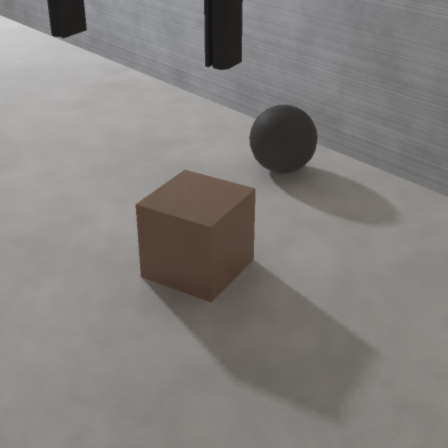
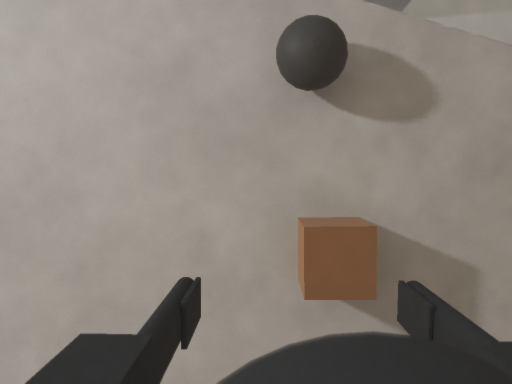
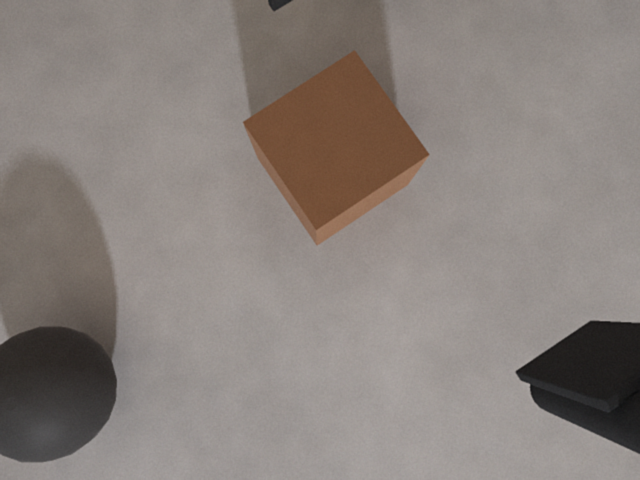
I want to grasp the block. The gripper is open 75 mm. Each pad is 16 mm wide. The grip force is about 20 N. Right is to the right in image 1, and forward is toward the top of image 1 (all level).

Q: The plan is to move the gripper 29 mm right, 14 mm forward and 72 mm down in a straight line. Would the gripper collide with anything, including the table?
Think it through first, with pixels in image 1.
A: Path of the gripper's tip: (141, 47) to (210, 181)
Height above the table: 104 mm to 32 mm
Nothing is in the way.
Answer: No.
